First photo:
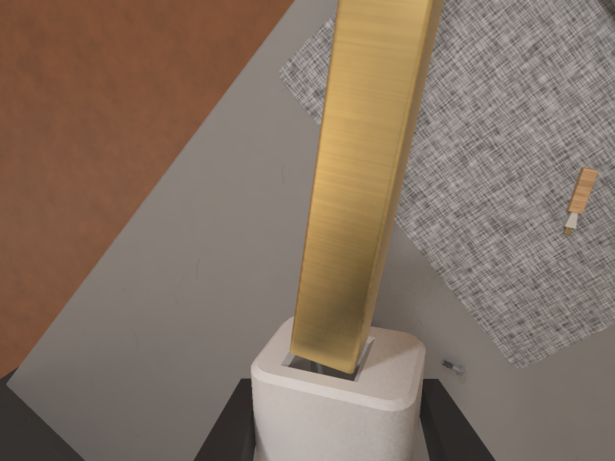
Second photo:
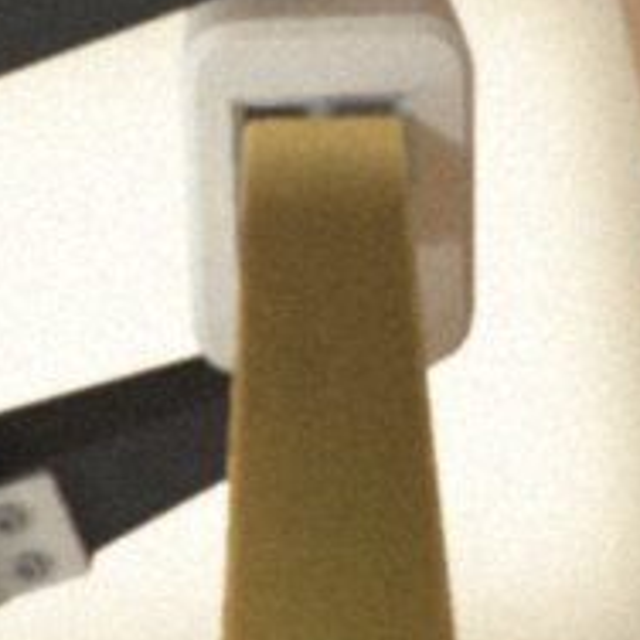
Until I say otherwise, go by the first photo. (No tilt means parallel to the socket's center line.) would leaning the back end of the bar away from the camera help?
yes

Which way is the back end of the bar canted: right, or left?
It's canted right.

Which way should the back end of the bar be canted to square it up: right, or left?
It should be canted left.
